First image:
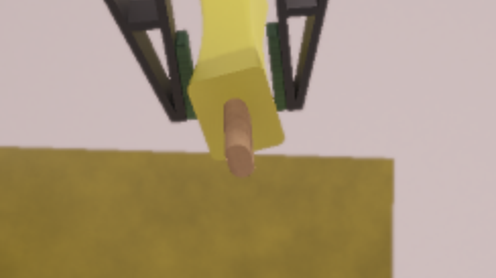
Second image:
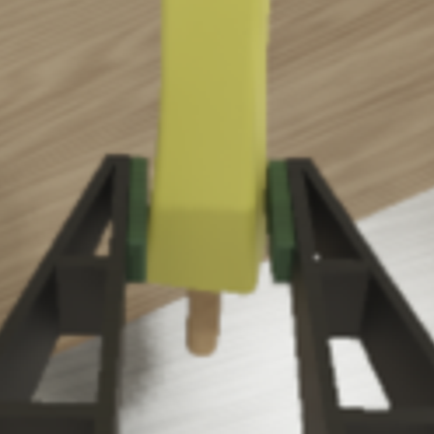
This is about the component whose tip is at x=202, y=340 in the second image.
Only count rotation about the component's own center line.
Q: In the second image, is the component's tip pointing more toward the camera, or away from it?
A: Away

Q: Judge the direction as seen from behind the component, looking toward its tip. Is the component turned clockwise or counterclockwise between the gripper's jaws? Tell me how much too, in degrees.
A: Clockwise, 10°
